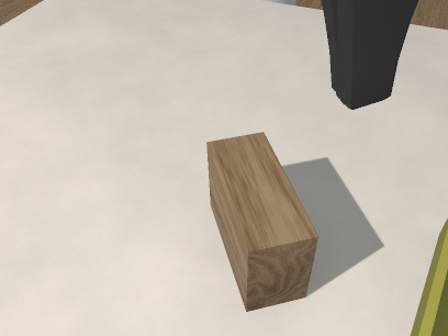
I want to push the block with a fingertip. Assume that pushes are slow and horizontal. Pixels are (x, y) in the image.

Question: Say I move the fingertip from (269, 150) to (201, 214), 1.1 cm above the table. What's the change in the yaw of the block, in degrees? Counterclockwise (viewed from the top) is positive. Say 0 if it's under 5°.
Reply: 29
